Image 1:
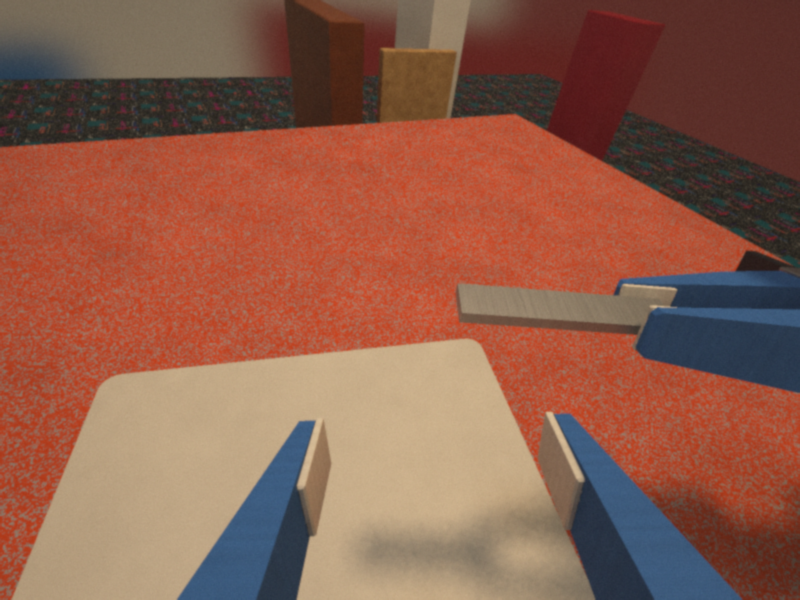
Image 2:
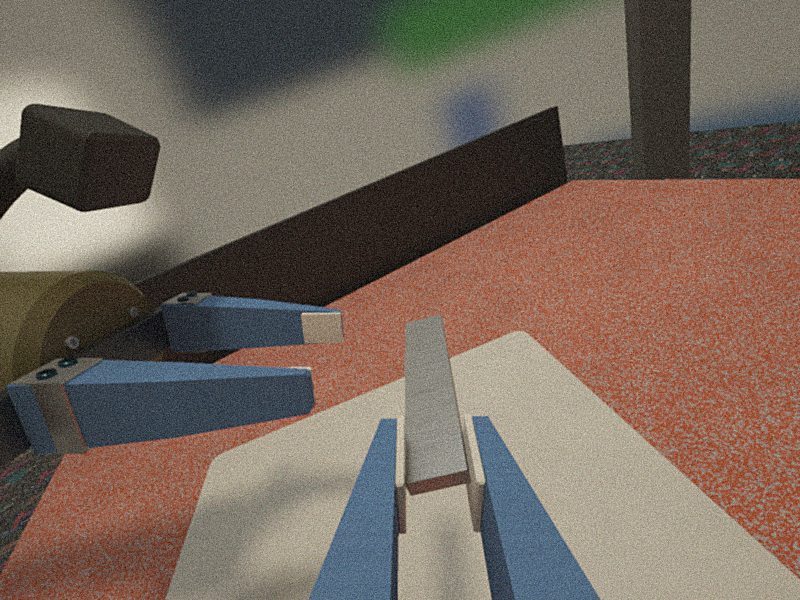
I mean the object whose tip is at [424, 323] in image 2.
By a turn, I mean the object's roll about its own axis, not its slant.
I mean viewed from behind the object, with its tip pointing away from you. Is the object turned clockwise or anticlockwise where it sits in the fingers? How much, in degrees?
16° anticlockwise
